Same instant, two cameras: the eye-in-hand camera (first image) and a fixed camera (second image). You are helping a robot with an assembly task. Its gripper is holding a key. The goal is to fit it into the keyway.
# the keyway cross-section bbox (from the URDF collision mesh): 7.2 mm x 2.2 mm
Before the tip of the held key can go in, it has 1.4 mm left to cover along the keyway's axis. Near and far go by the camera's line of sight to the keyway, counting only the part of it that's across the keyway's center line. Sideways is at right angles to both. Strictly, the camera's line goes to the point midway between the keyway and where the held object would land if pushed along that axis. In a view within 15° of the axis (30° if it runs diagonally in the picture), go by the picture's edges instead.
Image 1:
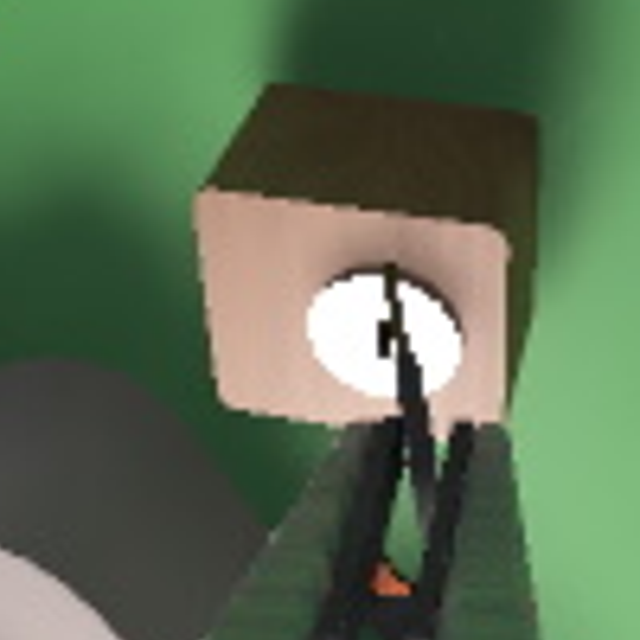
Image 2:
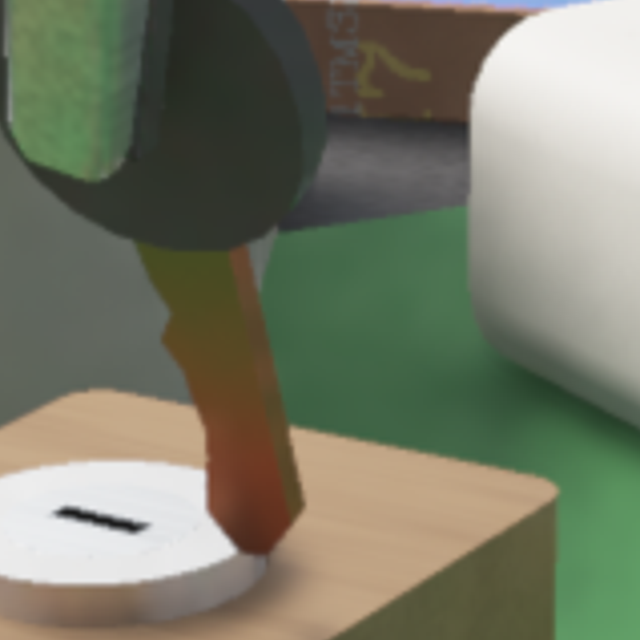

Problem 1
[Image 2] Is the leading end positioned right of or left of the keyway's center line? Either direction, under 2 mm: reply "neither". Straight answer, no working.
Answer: Right
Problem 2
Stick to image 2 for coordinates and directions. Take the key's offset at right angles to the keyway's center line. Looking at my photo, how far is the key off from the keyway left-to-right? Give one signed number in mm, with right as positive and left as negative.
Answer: +10.1 mm
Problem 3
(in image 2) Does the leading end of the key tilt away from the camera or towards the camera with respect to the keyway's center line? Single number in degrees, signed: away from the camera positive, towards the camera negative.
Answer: 17
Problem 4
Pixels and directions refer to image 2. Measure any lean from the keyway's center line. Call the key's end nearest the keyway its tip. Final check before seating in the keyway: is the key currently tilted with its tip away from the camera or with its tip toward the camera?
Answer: It is tilted with its tip 17° away from the camera.
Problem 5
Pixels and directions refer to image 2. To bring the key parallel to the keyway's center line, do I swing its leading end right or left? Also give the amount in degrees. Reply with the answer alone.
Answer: Left, 10°
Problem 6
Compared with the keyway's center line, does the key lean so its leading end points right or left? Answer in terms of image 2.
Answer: Right
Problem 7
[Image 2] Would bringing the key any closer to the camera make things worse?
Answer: Yes
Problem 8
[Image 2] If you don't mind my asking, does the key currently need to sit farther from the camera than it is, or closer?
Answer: farther
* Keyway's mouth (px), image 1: (383, 339)
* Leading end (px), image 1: (388, 271)
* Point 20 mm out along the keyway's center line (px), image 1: (347, 437)
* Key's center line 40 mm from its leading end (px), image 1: (425, 481)
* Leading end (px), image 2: (258, 545)
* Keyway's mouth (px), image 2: (100, 520)
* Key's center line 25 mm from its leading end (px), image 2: (180, 217)
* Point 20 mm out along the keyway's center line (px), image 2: (88, 222)
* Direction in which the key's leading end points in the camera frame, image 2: [0.23, 0.71, 0.66]
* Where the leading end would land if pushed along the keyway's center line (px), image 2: (259, 566)
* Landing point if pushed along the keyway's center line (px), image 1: (390, 265)
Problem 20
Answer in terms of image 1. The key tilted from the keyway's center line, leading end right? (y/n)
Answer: No
